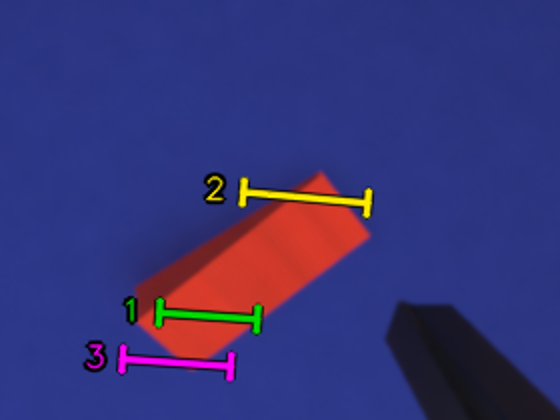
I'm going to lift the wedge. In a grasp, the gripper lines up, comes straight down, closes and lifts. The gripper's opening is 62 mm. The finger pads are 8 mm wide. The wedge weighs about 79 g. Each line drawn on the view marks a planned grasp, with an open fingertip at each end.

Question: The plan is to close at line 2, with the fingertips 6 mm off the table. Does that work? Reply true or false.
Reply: false
